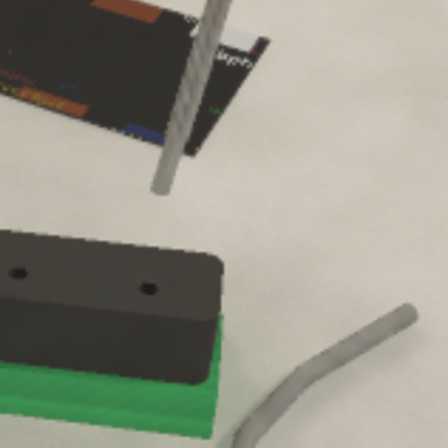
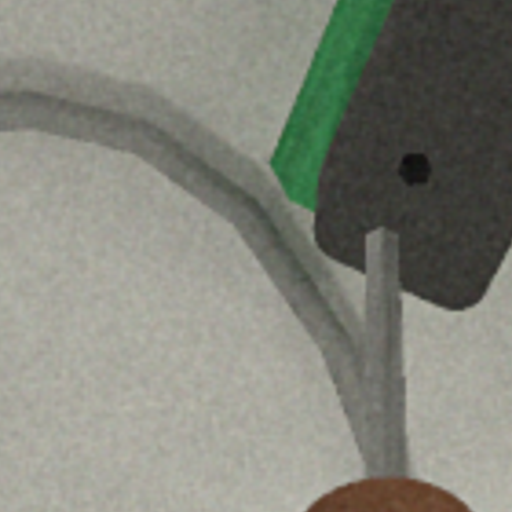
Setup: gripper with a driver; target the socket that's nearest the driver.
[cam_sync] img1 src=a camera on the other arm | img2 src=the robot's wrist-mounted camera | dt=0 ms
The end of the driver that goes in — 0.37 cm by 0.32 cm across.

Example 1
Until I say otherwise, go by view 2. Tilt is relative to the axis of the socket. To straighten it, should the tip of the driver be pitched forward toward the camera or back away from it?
The tip should be pitched back away from the camera.

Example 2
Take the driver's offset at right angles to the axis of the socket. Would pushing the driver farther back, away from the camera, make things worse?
No

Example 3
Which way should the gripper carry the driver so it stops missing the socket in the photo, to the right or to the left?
It should carry it to the right.

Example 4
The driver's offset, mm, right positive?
-3.4 mm

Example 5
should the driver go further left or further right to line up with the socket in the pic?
further right
